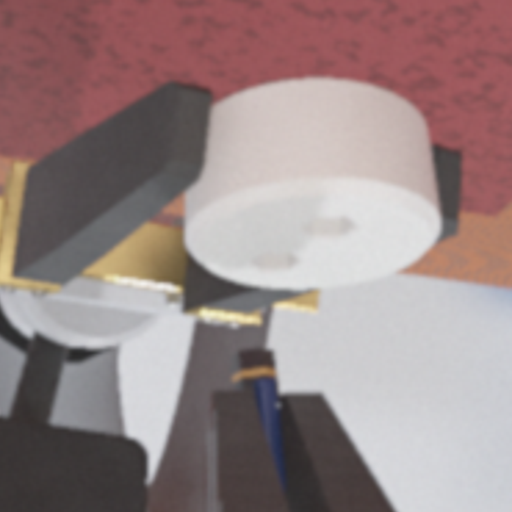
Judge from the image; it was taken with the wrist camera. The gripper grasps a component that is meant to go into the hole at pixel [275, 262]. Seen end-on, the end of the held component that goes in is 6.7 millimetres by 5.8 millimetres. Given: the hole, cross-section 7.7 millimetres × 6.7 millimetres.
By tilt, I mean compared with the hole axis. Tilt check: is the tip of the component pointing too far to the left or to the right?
left

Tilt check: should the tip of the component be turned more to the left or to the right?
right

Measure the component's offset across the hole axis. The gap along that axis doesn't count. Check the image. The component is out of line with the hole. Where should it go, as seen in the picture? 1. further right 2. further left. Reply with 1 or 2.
1

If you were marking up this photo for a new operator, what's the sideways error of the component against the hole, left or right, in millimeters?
Left, 3.8 mm

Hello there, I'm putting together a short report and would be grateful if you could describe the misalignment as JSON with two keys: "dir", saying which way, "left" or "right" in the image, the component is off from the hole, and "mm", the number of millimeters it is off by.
{"dir": "left", "mm": 3.8}

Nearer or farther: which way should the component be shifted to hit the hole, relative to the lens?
Nearer

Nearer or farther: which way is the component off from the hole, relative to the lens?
Farther
